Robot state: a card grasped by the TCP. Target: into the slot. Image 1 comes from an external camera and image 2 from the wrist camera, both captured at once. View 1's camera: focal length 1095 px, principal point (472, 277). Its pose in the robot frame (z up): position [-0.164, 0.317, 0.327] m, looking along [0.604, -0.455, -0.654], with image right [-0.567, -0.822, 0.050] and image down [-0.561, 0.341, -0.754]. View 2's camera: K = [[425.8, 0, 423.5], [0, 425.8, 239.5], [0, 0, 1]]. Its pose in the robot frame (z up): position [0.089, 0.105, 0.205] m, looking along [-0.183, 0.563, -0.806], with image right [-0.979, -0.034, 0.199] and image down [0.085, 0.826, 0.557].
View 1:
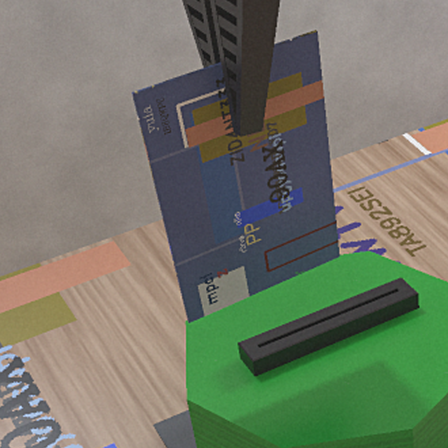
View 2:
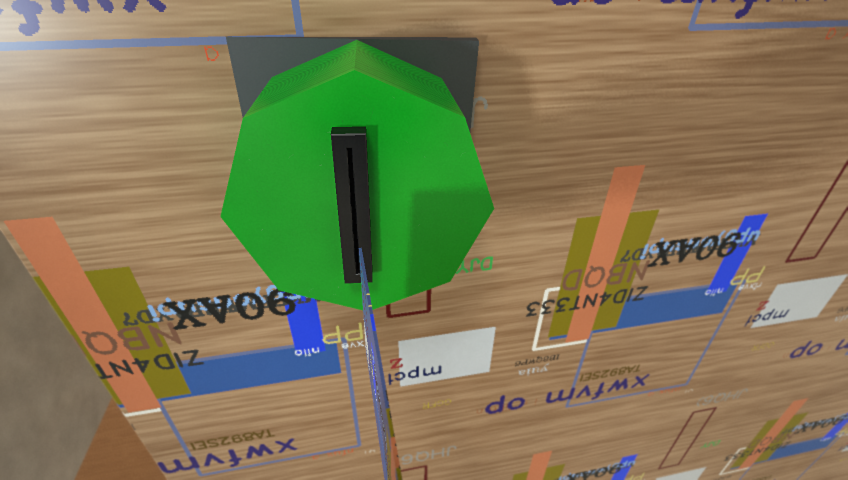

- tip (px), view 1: (266, 288)
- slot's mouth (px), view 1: (330, 316)
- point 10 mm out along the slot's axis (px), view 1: (328, 293)
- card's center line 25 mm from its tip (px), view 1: (256, 230)
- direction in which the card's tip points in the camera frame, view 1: [-0.01, 0.72, 0.70]
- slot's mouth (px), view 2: (354, 217)
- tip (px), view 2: (363, 305)
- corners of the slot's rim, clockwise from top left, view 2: (347, 150), (351, 150), (359, 272), (355, 272)
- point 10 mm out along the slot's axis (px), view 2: (353, 231)
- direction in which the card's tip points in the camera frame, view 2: [-0.22, -0.61, 0.76]
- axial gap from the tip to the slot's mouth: 23.8 mm
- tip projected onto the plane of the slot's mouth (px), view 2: (363, 265)
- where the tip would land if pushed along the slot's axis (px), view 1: (274, 345)
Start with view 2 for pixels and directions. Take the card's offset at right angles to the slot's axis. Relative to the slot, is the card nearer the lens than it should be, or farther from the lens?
Farther
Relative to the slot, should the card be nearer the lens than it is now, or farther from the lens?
Nearer
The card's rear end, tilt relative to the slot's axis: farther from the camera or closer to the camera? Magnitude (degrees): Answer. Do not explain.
3° farther
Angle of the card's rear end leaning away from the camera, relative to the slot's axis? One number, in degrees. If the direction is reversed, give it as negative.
3
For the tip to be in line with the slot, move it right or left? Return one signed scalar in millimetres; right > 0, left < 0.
-4.1
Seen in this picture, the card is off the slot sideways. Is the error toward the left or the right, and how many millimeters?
Toward the right, 4.1 mm
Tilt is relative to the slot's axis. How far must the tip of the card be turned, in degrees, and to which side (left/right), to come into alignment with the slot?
7 degrees, right
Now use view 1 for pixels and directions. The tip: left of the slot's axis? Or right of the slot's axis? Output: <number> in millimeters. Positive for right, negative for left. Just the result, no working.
-19.9
